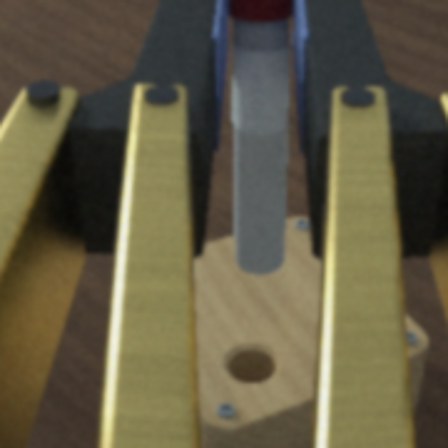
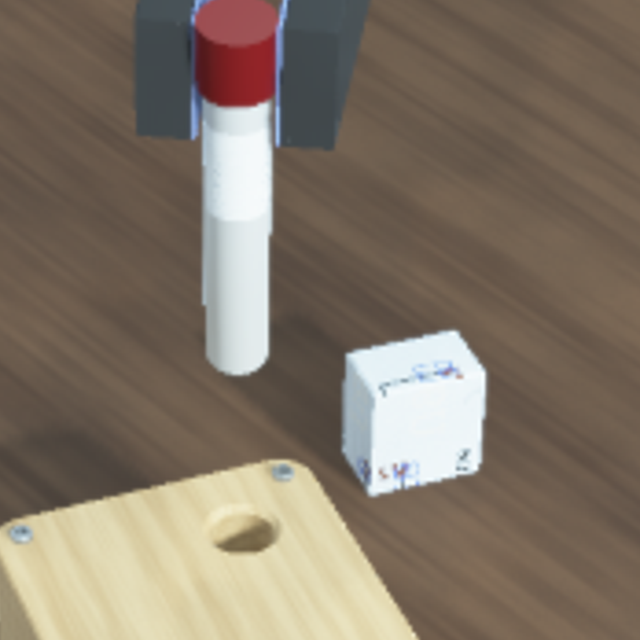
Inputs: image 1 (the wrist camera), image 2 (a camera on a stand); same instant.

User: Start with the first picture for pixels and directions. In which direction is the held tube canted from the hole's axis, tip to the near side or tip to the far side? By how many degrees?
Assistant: 6° to the near side
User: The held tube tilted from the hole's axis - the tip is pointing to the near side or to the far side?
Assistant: Near side
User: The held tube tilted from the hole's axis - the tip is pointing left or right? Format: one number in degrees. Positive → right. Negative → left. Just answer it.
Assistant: 0
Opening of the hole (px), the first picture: (251, 363)
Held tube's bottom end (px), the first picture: (259, 262)
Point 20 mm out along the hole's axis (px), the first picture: (252, 306)
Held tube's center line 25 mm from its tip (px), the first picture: (260, 162)
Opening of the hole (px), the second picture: (242, 528)
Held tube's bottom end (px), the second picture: (236, 355)
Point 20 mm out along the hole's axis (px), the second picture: (243, 440)
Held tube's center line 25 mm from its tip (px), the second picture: (236, 243)
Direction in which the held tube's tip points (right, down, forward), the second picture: [-0.02, 0.64, 0.77]
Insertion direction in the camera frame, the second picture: [-0.02, 0.72, 0.69]
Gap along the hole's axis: 36 mm
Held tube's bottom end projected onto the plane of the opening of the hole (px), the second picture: (235, 518)
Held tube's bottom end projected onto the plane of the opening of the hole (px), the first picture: (258, 371)
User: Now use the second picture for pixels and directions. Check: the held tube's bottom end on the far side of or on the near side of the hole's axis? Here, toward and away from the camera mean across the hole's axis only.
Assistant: Far side
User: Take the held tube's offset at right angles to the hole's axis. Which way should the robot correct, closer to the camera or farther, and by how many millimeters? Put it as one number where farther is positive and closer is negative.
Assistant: -3 mm
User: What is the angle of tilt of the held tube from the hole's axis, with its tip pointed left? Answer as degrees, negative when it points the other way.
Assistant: 0
